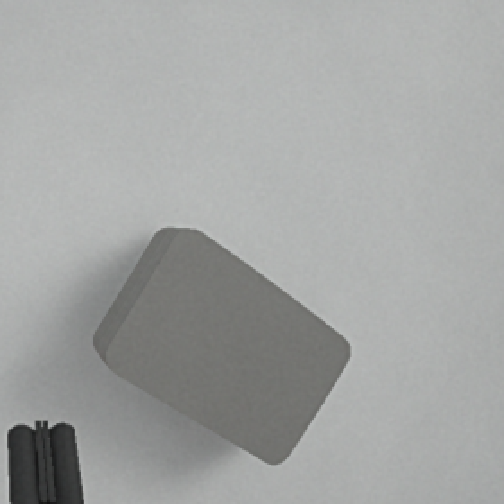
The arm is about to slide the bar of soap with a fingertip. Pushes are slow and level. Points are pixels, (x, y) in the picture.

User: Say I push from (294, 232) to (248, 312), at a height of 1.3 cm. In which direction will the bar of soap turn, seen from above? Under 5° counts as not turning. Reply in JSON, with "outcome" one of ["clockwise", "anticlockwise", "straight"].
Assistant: {"outcome": "straight"}
